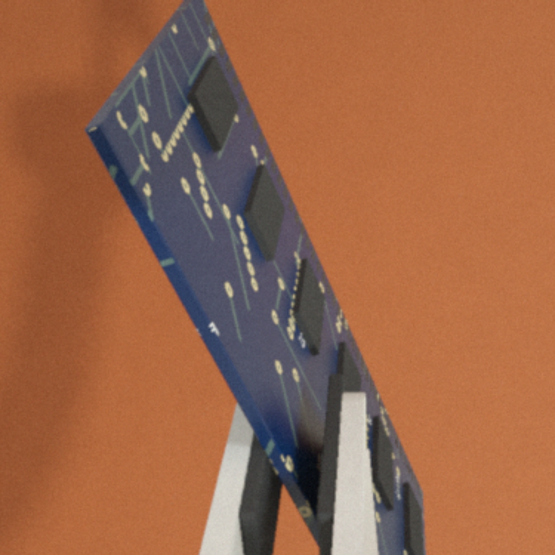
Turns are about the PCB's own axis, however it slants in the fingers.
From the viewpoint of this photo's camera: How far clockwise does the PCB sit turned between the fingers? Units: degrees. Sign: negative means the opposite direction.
-20

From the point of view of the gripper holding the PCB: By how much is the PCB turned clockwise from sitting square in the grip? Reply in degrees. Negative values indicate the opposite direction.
-20
